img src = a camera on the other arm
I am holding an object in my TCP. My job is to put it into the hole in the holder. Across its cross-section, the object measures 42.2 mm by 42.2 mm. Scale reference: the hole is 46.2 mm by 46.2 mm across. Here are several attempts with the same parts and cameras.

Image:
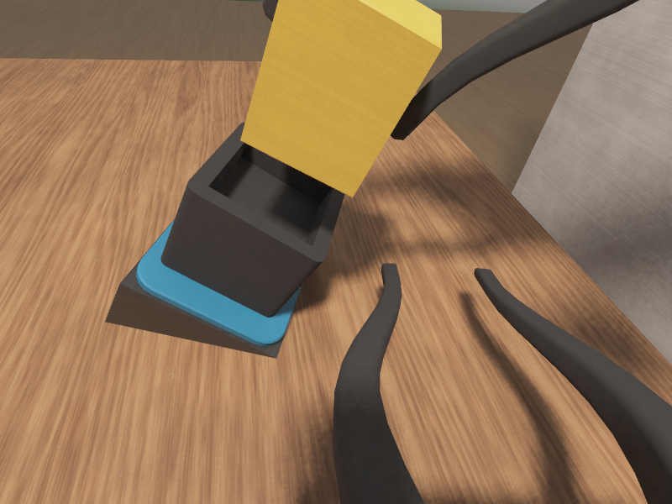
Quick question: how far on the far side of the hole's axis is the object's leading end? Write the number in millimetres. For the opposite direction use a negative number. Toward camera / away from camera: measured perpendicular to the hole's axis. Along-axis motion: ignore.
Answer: -3.1
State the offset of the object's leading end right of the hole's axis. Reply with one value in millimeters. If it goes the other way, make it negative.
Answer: 2.5
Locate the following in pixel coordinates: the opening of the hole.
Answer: [280, 185]
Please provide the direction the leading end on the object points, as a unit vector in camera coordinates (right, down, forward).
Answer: [-0.40, 0.63, 0.67]

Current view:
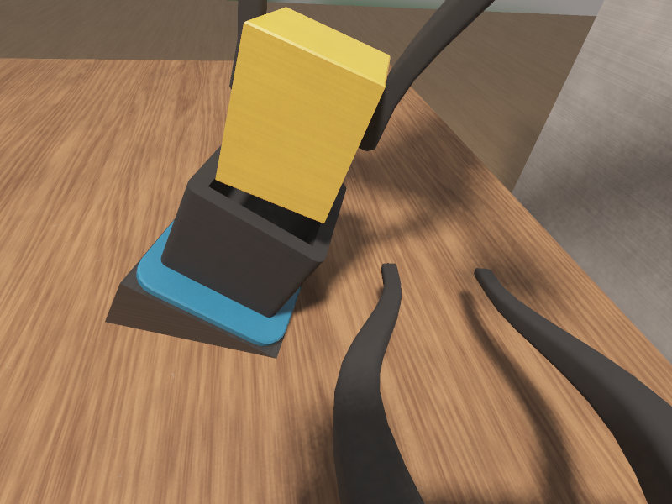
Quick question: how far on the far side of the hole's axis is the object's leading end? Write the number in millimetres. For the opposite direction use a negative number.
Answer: -5.0
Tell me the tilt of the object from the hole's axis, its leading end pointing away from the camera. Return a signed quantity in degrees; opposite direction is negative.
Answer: -5
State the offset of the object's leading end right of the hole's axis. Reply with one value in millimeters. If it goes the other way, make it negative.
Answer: -0.1
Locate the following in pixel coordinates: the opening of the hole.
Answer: [280, 185]
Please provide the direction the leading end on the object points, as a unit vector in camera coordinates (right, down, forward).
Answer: [-0.35, 0.70, 0.62]

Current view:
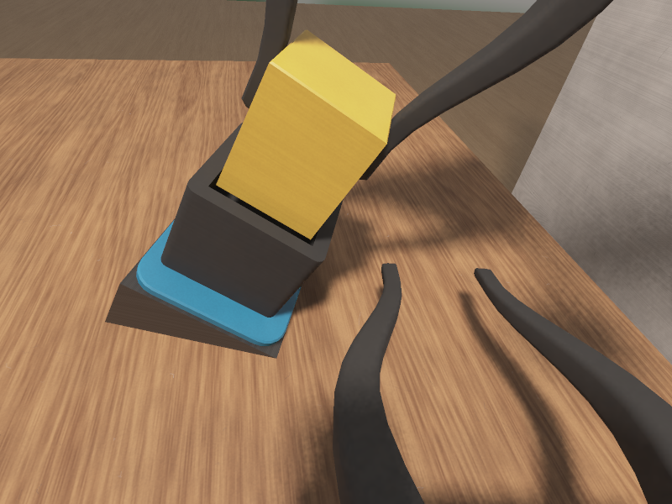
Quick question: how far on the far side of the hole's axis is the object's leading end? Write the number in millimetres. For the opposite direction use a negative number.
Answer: 0.0
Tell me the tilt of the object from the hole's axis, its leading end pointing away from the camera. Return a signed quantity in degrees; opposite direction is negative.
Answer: 0
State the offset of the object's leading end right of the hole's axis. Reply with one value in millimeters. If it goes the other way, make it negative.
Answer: 0.0
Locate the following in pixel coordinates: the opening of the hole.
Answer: [280, 185]
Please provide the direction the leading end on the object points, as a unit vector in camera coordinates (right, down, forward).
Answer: [-0.51, 0.57, 0.65]

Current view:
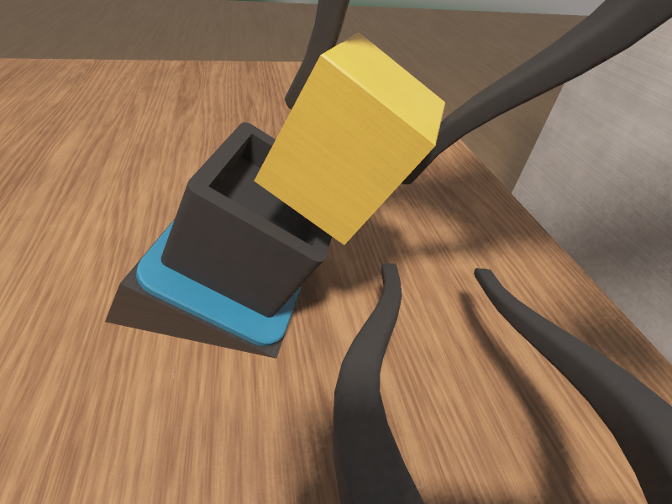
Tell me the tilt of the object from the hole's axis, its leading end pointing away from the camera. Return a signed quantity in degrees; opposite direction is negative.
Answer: 0
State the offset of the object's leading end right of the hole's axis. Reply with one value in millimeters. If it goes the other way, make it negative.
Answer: 14.1
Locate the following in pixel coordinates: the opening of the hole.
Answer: [280, 185]
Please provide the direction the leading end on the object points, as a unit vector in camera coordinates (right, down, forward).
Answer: [-0.51, 0.57, 0.65]

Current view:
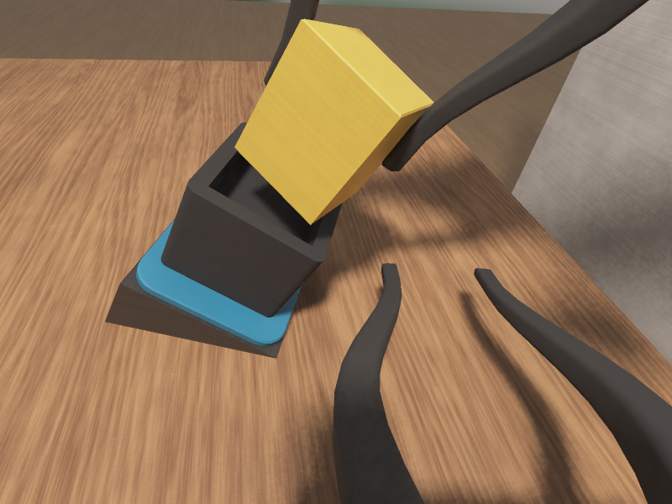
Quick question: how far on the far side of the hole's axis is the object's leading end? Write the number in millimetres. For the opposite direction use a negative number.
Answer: 3.3
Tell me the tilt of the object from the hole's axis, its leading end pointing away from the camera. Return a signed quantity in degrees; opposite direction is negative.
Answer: -2
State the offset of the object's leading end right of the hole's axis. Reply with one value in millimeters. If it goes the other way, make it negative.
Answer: 4.7
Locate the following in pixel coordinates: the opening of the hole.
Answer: [280, 185]
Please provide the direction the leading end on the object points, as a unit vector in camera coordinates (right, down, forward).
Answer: [-0.55, 0.57, 0.61]

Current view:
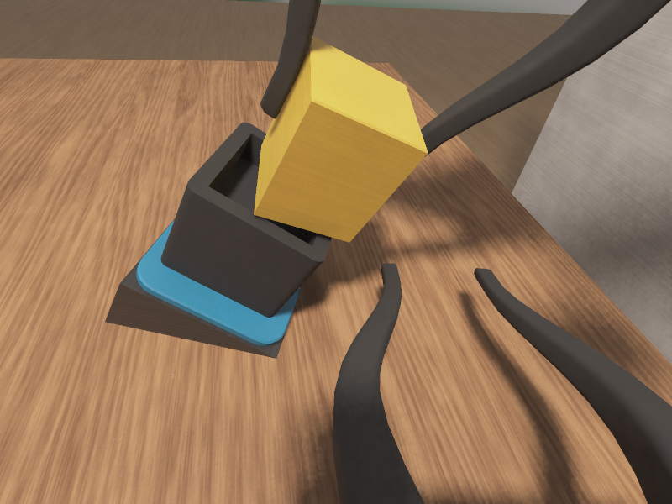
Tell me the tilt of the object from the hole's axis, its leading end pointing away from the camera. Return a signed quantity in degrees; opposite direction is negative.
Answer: 3
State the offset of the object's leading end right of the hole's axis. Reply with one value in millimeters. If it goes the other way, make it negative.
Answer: 10.4
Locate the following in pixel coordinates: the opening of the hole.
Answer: [280, 185]
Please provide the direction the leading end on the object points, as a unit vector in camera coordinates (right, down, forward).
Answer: [-0.47, 0.56, 0.69]
